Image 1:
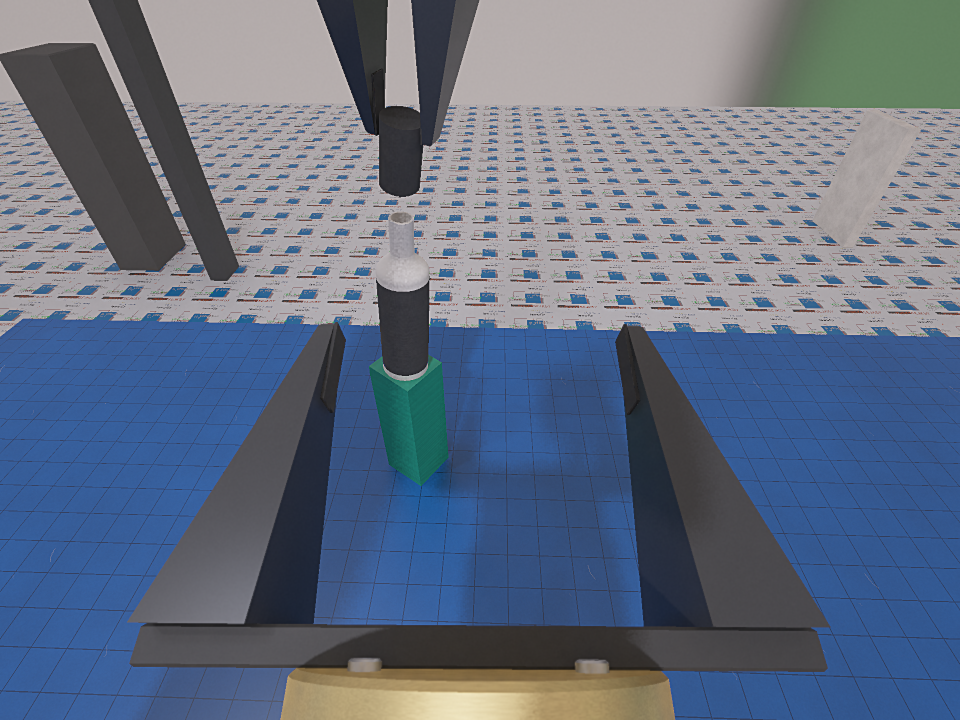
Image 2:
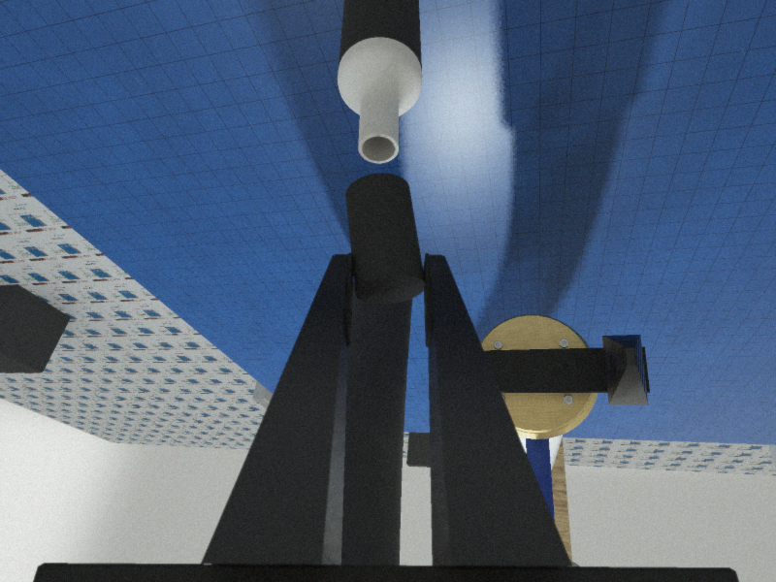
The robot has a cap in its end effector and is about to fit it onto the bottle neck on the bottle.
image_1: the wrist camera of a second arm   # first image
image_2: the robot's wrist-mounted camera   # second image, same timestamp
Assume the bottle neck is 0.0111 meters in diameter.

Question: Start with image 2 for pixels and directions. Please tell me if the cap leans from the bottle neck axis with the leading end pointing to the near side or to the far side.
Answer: near side
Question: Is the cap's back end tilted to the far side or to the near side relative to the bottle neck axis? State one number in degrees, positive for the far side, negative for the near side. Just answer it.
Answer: +7
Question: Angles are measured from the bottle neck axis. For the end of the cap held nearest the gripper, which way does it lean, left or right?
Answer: right
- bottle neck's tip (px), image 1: [401, 217]
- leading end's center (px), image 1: [399, 184]
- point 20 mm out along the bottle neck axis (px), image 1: [399, 171]
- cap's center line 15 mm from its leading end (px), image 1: [401, 150]
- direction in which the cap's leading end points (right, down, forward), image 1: [-0.17, 0.58, 0.79]
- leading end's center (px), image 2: [377, 192]
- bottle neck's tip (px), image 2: [378, 149]
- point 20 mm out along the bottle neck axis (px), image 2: [377, 206]
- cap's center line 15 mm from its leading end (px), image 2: [384, 243]
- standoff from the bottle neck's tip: 14.8 mm
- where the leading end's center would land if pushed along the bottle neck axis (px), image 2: [378, 150]
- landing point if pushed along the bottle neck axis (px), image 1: [400, 217]
